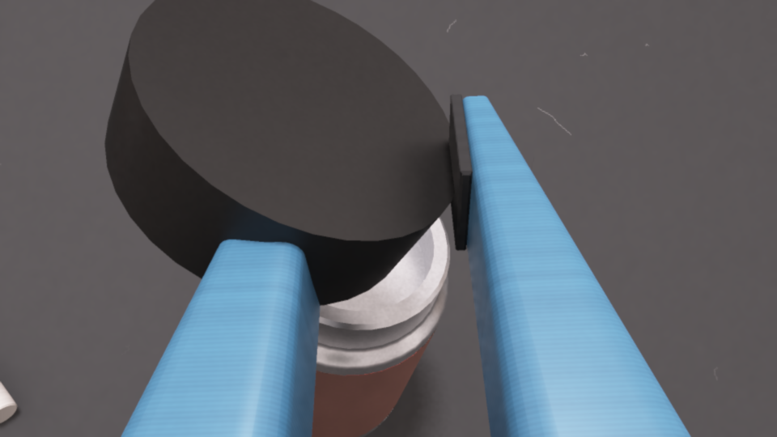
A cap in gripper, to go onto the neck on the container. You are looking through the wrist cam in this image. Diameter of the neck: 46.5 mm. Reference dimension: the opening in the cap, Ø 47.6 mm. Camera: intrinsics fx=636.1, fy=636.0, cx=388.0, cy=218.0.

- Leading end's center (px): (272, 171)
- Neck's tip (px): (355, 238)
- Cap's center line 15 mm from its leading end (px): (307, 106)
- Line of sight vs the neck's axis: 34°
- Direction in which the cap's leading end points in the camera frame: [-0.47, 0.59, 0.66]
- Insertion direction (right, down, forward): [-0.17, 0.57, 0.80]
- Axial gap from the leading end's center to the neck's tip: 42 mm
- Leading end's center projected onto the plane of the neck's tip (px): (267, 294)

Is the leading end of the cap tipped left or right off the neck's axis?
Left

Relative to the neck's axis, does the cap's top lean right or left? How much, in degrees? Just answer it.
Right, 18°

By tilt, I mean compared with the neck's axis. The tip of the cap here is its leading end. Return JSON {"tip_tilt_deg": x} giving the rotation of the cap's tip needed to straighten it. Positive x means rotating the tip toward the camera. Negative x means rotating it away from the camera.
{"tip_tilt_deg": -7}

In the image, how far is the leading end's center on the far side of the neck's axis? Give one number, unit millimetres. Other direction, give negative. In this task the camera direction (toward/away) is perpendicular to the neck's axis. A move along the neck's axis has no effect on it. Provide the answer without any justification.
-18

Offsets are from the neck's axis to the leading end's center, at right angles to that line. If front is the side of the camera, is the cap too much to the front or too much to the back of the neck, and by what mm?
Too much to the front, 18 mm.

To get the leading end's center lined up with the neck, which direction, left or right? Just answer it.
Right

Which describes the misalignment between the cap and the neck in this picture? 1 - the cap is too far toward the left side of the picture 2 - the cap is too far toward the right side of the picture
1
